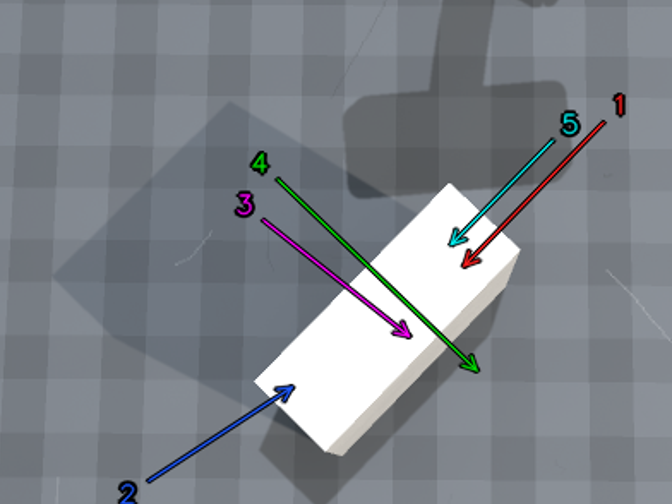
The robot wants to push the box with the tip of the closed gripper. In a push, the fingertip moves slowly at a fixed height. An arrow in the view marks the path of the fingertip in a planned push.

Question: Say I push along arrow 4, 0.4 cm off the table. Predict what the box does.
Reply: It slides, and turns clockwise by about 55° (seen from above).
